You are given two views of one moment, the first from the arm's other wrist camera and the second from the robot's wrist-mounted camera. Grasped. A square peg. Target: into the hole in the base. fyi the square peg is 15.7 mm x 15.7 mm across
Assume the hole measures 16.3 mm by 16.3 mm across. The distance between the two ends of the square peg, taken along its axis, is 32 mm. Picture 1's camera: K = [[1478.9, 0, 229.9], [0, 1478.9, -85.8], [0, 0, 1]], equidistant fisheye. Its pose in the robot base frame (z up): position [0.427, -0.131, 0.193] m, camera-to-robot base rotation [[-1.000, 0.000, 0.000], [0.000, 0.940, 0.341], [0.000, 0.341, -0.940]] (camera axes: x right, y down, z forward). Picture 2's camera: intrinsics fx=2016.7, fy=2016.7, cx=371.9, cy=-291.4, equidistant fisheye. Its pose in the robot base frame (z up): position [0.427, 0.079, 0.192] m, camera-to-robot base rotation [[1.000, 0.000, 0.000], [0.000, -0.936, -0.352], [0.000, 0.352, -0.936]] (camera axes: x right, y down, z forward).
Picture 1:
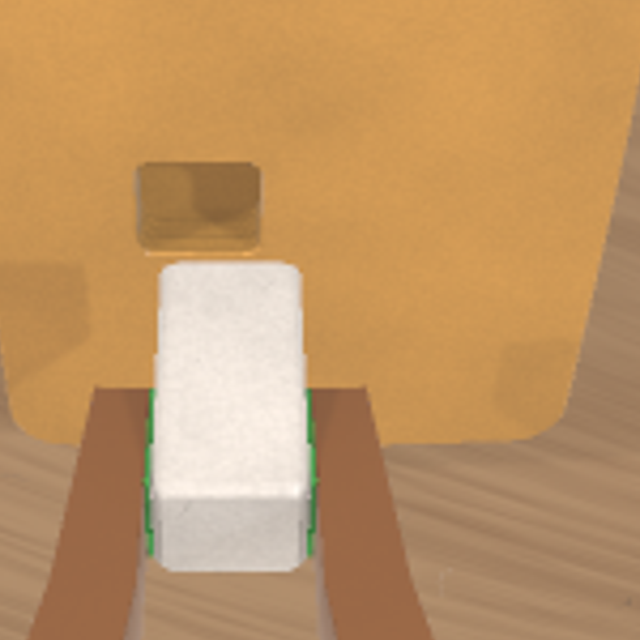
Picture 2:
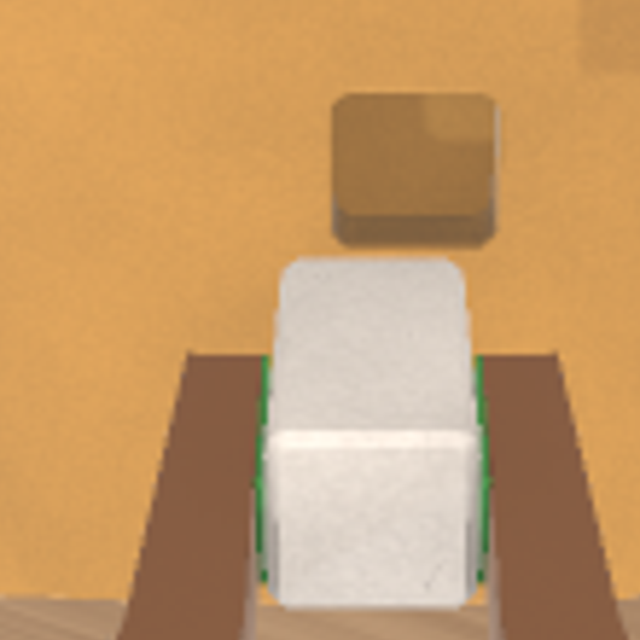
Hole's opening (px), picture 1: [198, 210]
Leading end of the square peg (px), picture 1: [230, 304]
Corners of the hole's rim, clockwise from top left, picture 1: [133, 163], [262, 163], [260, 254], [138, 253]
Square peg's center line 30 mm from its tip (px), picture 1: [230, 516]
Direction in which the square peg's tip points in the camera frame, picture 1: [0.00, -0.53, 0.85]
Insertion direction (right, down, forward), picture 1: [0.00, -0.53, 0.85]
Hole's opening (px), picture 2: [414, 172]
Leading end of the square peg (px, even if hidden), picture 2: [372, 334]
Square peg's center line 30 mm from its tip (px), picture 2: [372, 511]
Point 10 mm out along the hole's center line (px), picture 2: [416, 212]
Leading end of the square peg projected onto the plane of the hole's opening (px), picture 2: [372, 232]
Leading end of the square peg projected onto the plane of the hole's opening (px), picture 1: [230, 173]
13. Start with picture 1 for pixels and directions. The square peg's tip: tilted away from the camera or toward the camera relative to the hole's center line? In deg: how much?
0°
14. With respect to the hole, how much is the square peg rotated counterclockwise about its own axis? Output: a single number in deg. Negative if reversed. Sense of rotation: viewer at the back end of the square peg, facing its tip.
0
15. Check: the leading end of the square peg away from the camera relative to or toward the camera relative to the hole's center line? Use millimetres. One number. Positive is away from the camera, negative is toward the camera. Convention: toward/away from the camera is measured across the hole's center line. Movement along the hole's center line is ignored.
-6.5
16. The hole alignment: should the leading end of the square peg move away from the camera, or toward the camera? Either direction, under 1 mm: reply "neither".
Away
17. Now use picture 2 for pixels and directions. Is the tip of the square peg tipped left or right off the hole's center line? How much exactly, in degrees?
0°
